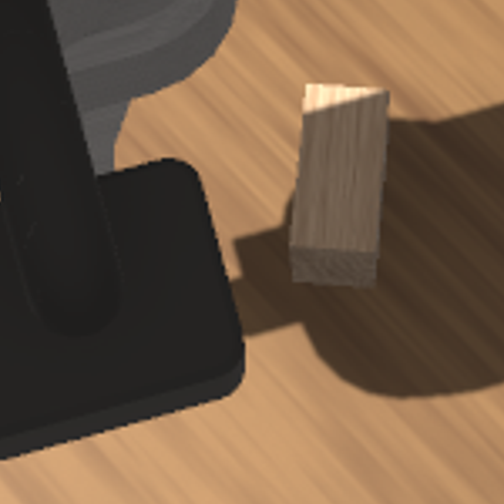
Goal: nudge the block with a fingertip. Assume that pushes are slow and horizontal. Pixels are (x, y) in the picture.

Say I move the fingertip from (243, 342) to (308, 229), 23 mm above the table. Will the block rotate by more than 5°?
No.
